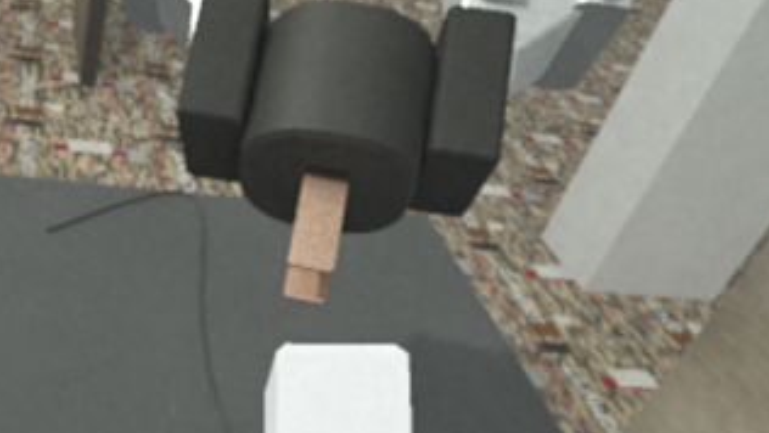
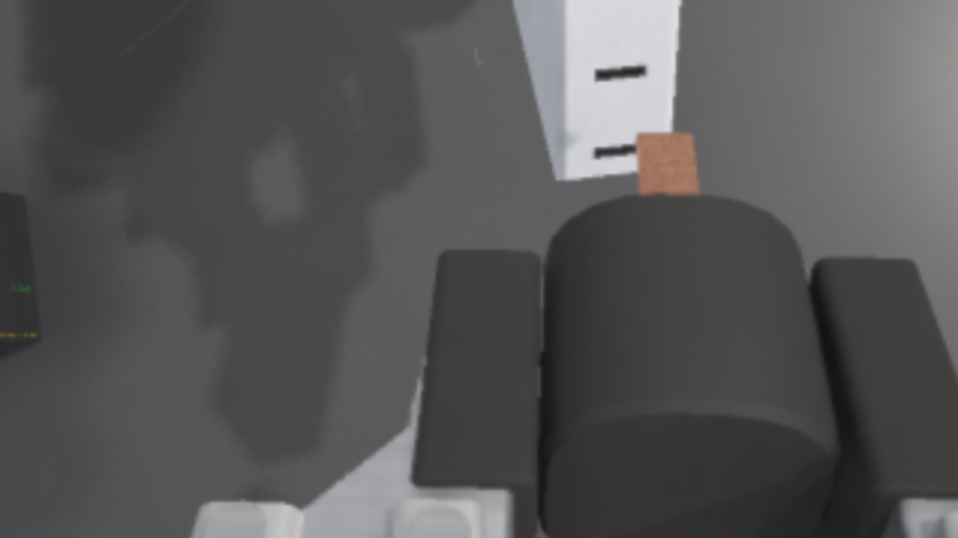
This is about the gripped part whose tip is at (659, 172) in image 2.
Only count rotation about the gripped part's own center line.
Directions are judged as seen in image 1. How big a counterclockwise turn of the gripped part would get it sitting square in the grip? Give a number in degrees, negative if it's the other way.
0
